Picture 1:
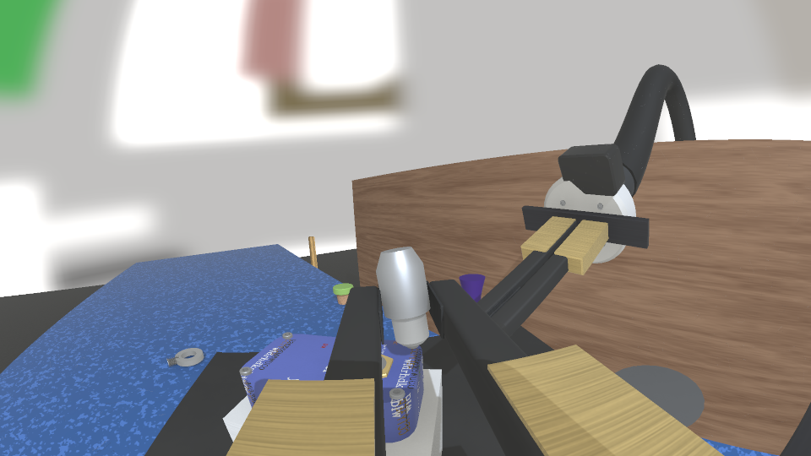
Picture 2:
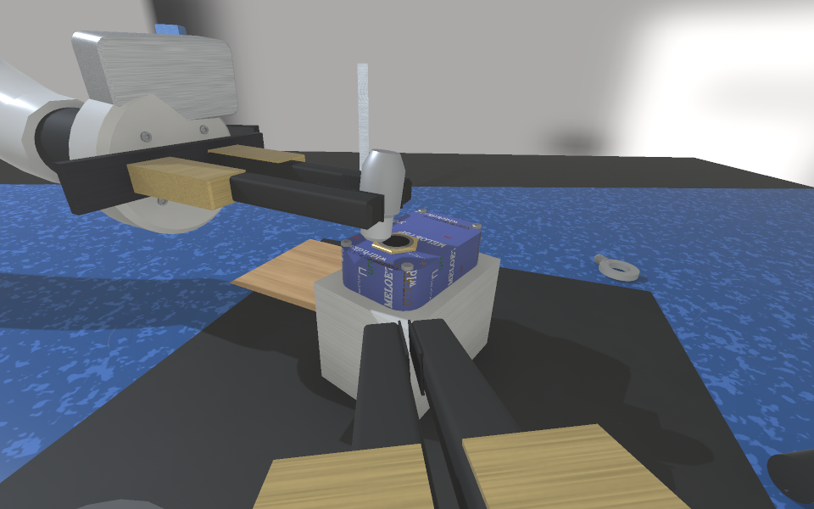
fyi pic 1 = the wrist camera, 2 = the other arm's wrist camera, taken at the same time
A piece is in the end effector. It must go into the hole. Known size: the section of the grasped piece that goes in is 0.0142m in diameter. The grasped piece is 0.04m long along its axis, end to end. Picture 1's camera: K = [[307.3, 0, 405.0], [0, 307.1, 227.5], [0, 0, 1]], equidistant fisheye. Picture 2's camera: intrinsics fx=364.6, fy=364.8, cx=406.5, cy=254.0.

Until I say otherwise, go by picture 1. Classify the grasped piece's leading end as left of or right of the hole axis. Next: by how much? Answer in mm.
right, 21.7 mm
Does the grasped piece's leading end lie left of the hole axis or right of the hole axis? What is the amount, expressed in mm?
right, 21.7 mm
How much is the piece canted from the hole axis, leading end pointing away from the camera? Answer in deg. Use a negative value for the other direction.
-4
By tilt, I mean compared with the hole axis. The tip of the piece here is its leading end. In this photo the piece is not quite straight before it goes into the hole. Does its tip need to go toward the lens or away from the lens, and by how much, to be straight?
Away from the lens, 4°
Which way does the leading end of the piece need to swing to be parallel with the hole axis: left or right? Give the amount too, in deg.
left, 6 degrees
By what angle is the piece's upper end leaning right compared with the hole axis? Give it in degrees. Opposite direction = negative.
-6
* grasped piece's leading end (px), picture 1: (413, 341)
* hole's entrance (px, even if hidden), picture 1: (364, 364)
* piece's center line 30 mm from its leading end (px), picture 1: (400, 273)
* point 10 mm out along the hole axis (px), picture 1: (361, 344)
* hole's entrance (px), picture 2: (395, 241)
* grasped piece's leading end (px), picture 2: (375, 238)
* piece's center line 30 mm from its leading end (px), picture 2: (383, 173)
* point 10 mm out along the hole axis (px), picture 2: (396, 223)
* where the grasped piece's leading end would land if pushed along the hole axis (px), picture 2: (375, 257)
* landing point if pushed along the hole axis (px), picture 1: (414, 361)
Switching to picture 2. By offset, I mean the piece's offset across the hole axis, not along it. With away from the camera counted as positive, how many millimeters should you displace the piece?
19.2 mm
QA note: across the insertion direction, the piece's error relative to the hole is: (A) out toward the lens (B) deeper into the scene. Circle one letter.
A
